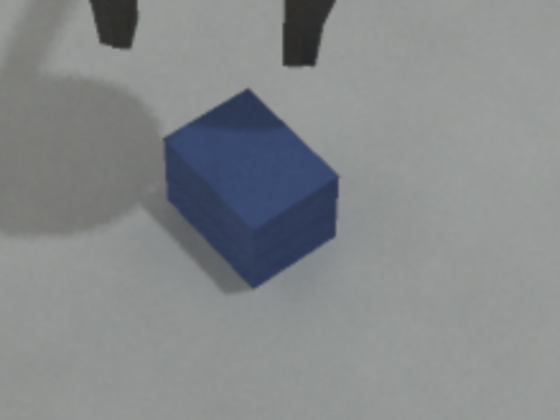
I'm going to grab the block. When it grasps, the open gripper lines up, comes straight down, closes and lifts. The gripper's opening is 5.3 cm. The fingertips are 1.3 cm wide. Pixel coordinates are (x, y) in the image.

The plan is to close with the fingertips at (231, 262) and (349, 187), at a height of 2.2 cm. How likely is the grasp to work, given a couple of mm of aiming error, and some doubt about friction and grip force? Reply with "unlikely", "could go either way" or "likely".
likely
